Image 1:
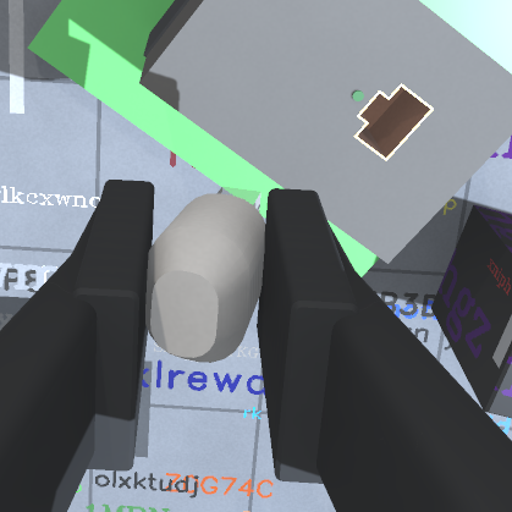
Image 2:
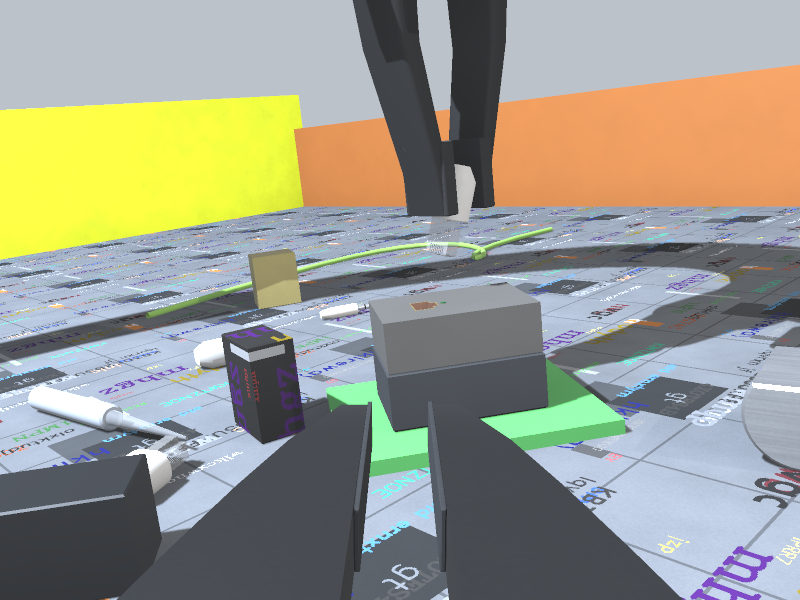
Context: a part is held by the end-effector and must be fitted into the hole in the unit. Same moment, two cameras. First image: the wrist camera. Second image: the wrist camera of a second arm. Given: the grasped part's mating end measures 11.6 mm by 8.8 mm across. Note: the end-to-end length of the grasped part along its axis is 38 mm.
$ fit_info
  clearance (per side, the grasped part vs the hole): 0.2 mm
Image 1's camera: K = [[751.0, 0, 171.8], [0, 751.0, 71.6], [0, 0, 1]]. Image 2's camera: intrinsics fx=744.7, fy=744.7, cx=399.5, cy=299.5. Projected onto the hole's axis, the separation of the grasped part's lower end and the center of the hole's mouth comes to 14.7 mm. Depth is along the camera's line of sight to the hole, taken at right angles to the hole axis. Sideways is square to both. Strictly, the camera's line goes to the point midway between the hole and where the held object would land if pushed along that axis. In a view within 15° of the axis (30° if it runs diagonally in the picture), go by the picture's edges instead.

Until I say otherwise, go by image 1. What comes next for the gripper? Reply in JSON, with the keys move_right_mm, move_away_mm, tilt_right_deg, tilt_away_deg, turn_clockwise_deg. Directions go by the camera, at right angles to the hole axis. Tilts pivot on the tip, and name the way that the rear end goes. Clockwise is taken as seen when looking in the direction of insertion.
{"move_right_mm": 31.3, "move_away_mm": -1.2, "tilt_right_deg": 9, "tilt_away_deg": 14, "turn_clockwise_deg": 34}
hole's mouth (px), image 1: (393, 122)
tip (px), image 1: (239, 221)
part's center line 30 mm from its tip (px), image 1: (198, 289)
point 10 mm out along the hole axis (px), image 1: (408, 142)
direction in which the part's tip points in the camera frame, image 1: [0.26, -0.10, 0.96]
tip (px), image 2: (440, 254)
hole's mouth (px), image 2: (422, 305)
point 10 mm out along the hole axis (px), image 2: (419, 280)
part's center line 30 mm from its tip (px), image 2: (454, 183)
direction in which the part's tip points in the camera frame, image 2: [-0.18, 0.97, 0.16]
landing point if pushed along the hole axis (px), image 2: (443, 287)
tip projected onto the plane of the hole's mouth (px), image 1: (235, 185)
